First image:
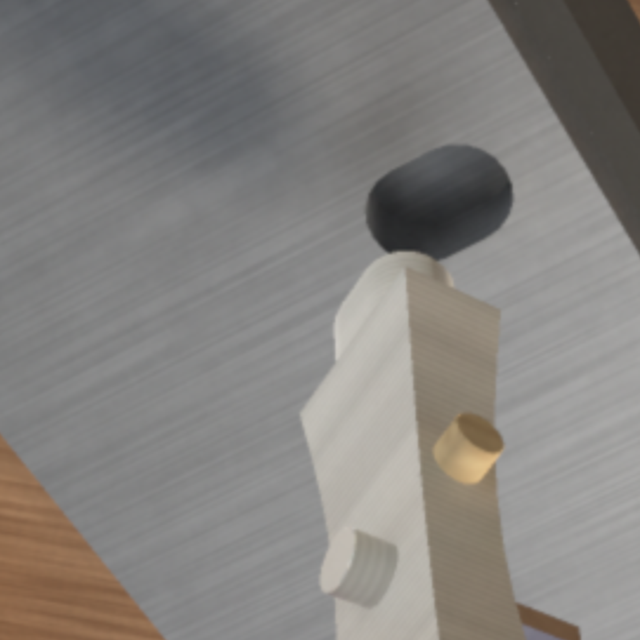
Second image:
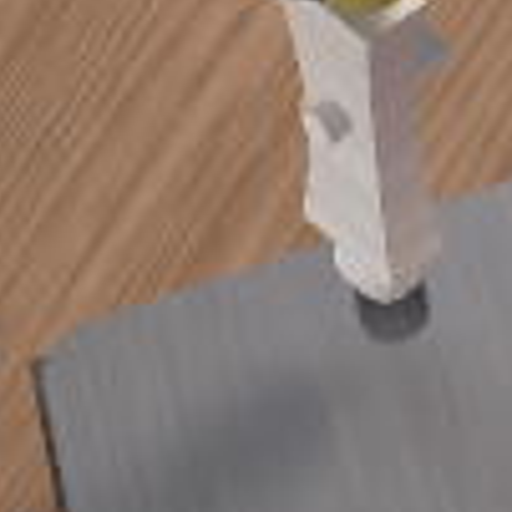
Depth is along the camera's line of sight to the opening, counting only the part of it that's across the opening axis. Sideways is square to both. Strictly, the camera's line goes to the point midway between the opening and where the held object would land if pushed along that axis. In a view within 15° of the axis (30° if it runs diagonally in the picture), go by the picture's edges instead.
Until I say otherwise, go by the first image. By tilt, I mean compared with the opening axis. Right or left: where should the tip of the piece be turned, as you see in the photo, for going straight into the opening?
right

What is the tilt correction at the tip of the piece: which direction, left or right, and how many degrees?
Right, 7°

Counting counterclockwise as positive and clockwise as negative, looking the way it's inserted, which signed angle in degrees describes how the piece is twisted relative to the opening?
28°

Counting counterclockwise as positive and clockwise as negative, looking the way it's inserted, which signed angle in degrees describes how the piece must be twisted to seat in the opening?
-28°

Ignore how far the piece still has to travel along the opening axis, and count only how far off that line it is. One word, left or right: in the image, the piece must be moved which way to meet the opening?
right

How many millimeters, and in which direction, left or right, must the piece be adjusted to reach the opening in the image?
2 mm, right

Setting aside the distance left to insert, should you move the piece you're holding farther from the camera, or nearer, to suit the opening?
Nearer

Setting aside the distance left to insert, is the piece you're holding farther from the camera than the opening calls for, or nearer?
Farther

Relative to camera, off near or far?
Far

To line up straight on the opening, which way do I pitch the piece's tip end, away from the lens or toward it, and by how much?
Away from the lens, 8°

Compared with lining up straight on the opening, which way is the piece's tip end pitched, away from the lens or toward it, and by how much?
Toward the lens, 8°

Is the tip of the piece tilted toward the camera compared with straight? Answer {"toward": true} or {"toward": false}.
{"toward": true}
